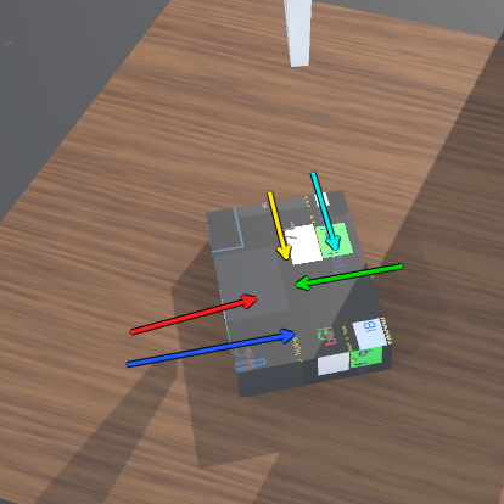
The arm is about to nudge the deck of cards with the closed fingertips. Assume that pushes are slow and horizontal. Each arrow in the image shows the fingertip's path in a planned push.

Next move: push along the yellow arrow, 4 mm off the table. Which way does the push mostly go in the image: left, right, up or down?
down

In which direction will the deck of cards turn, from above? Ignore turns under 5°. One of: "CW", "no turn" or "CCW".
no turn
